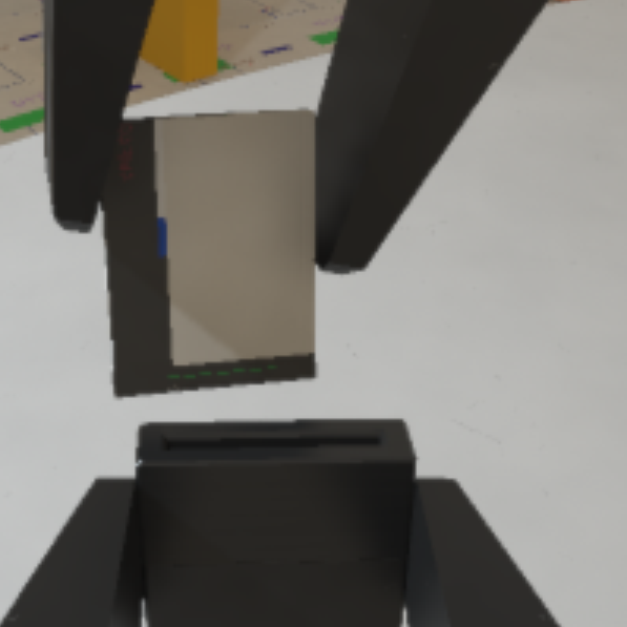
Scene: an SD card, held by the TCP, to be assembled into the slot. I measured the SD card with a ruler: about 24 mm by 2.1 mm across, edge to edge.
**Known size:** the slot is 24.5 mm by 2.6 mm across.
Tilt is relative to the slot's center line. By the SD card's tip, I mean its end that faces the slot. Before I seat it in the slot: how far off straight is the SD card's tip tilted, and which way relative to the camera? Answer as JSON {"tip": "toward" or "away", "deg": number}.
{"tip": "toward", "deg": 8}

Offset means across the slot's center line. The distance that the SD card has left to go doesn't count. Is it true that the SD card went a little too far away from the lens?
Yes

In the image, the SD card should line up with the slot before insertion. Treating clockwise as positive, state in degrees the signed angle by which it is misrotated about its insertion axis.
-10°

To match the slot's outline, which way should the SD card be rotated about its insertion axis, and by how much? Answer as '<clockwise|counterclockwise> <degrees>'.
clockwise 10

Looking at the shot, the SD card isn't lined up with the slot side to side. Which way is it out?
Left

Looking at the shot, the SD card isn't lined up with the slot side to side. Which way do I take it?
Right
